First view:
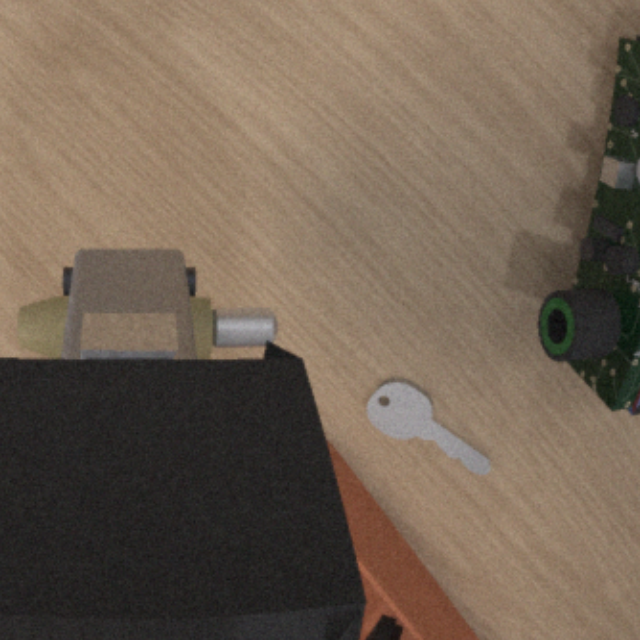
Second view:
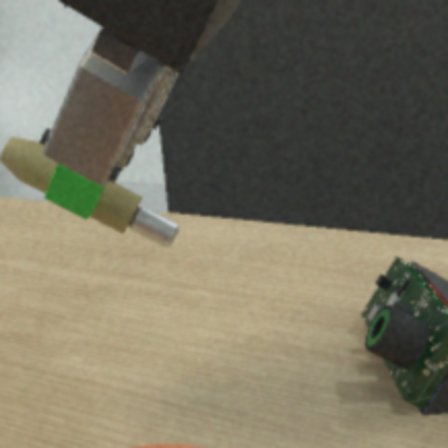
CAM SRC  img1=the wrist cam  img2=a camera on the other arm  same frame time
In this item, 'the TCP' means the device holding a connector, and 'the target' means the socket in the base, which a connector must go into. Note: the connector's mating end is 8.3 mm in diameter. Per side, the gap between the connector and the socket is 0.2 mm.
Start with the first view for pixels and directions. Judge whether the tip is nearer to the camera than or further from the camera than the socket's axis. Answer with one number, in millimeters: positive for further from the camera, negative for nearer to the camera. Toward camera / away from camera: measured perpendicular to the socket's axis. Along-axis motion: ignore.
3

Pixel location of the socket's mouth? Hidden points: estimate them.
(557, 326)

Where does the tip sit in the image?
(274, 327)

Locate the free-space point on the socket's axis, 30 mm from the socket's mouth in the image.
(456, 334)

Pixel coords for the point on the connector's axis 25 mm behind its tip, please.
(155, 328)

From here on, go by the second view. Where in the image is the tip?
(175, 238)

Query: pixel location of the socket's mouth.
(378, 327)

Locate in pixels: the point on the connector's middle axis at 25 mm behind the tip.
(98, 197)

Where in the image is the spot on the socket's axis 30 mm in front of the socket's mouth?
(300, 287)

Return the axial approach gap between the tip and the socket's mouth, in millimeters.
72

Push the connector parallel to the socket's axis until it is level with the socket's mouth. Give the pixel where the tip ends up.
(370, 337)

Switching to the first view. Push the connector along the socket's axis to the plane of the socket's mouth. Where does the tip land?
(548, 313)
